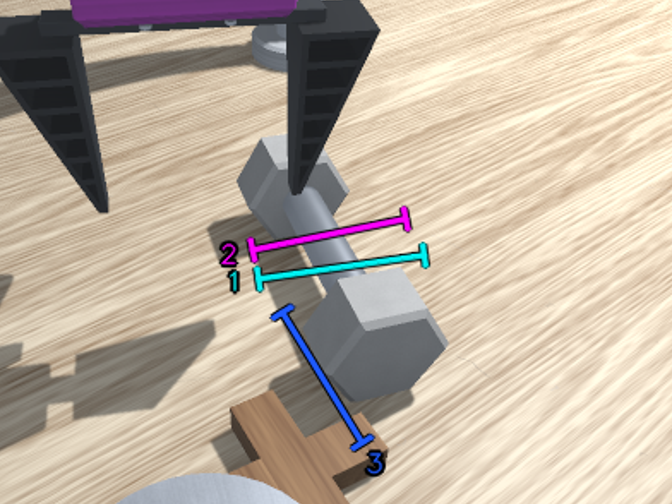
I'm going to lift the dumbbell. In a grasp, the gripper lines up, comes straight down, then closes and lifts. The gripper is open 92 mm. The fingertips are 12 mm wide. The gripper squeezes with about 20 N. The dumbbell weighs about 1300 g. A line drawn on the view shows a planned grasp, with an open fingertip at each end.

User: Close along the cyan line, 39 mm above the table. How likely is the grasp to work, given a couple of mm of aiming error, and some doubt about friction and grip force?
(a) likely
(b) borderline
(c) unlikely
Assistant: c
